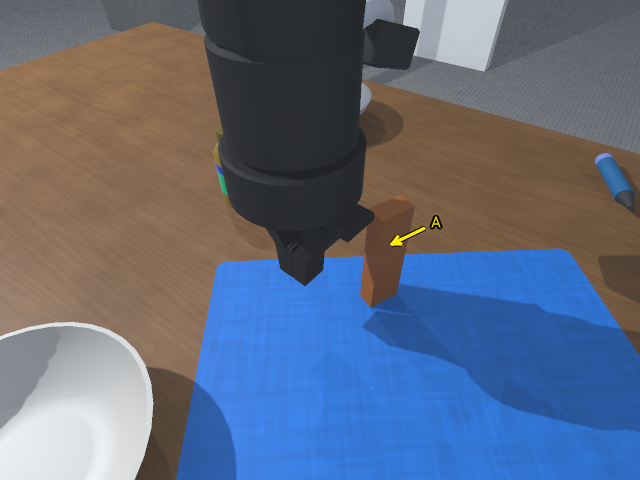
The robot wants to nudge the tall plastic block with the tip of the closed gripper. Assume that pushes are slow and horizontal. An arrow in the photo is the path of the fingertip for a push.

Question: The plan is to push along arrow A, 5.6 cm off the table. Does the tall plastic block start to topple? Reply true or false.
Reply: true
